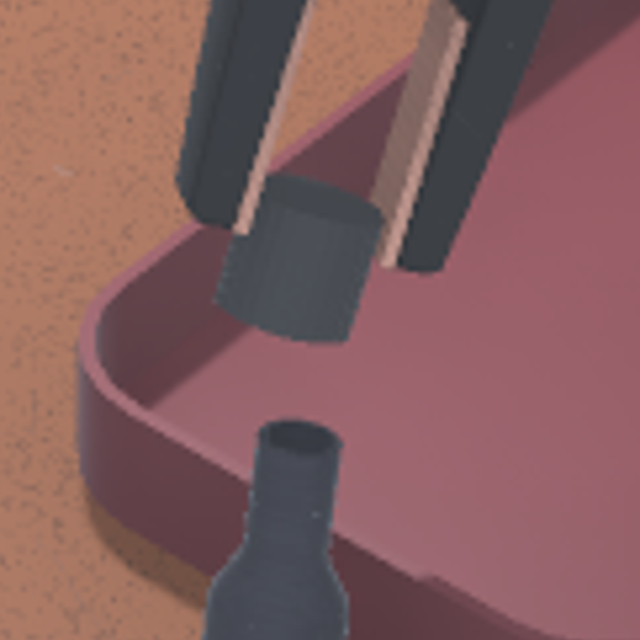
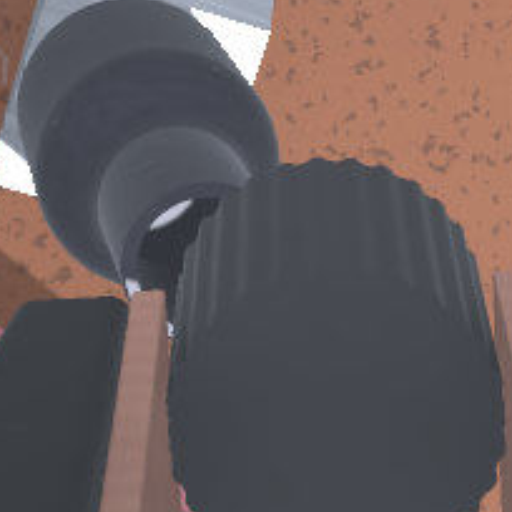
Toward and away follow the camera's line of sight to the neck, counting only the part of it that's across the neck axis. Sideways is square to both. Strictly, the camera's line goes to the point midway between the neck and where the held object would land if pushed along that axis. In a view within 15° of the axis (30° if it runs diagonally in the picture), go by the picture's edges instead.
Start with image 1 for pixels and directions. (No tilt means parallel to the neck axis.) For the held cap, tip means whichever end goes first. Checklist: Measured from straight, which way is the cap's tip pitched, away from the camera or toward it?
The tip is pitched 7° toward the camera.

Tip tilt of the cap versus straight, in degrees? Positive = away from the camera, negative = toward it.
-7°

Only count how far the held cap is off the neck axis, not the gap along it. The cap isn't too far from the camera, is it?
No, it isn't.

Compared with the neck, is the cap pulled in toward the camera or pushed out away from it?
Pulled in

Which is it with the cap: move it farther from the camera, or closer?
Move it farther from the camera, 4.2 mm.

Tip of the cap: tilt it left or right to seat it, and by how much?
Right by 9°

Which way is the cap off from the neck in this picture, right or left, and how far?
Left, 4.7 mm
